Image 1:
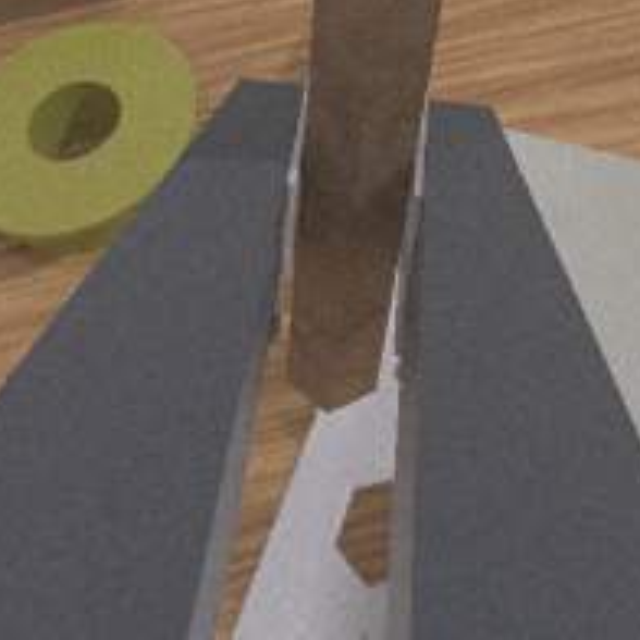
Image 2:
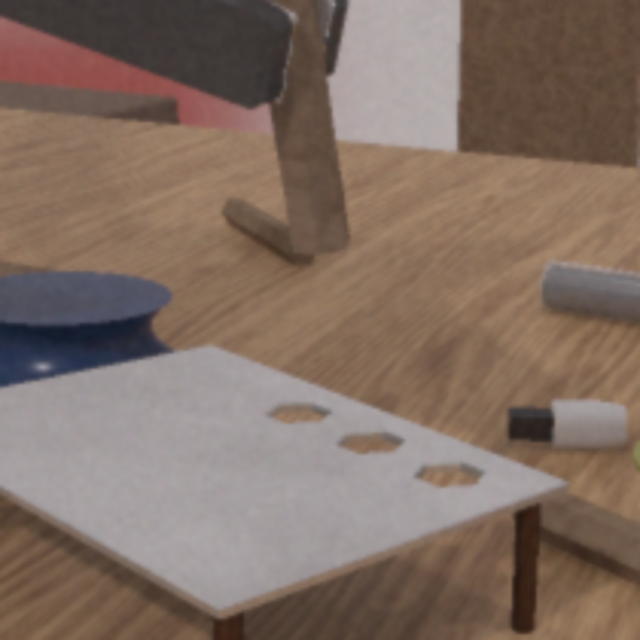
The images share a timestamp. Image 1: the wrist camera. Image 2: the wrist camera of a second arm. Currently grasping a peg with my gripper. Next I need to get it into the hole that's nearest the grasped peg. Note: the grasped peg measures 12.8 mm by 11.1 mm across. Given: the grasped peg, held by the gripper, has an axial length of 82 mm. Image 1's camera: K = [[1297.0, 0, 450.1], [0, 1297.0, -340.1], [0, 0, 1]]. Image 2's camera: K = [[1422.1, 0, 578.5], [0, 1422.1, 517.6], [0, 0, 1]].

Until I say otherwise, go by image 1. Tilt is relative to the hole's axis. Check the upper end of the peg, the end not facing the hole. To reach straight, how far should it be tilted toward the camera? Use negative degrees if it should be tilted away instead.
-5°
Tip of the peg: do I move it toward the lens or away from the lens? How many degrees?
Toward the lens, 5°
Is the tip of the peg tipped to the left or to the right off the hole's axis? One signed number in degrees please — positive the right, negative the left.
-9
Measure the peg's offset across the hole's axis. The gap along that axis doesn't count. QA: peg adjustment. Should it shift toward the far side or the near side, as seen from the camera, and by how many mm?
Near side, 5.2 mm
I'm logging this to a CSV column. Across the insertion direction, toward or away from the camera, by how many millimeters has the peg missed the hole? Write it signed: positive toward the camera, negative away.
-5.2
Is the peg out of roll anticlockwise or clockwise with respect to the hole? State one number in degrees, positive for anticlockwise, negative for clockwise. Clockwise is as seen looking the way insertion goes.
15
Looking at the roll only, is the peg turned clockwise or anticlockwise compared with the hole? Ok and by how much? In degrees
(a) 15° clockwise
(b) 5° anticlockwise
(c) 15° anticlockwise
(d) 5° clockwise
c
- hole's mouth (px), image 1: (384, 528)
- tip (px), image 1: (334, 358)
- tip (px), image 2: (322, 244)
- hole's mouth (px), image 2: (298, 412)
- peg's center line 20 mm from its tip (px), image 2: (307, 149)
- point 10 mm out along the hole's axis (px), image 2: (297, 368)
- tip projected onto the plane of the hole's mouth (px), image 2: (323, 412)
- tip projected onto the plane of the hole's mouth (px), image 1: (365, 493)
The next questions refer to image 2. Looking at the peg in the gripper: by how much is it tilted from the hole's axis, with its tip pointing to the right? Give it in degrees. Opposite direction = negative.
8
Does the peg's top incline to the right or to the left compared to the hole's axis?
left
